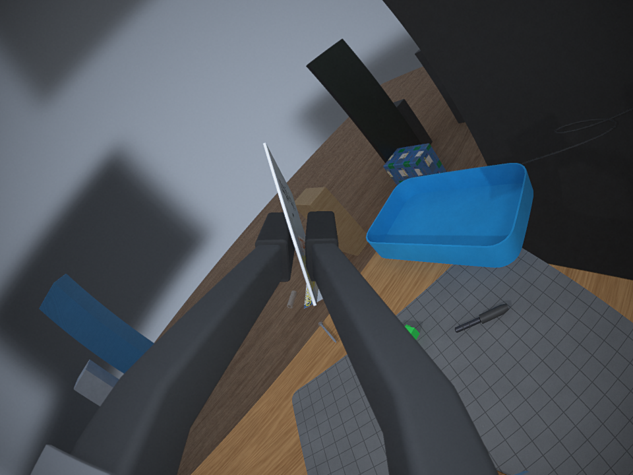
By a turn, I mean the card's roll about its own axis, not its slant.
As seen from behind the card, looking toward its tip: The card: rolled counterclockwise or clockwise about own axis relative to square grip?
Counterclockwise
